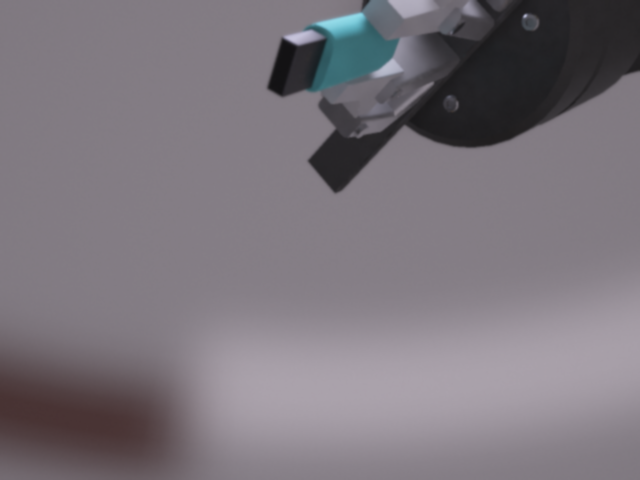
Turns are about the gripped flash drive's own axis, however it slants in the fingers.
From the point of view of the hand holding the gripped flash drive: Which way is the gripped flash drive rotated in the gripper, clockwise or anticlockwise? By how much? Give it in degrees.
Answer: 20 degrees clockwise
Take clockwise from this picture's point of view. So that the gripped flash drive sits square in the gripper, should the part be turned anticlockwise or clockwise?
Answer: Clockwise
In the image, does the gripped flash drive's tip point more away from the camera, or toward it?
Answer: Toward
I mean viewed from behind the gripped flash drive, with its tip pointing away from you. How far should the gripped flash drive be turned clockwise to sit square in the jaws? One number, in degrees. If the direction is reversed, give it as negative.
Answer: -20
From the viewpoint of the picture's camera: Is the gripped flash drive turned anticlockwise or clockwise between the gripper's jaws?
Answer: Anticlockwise
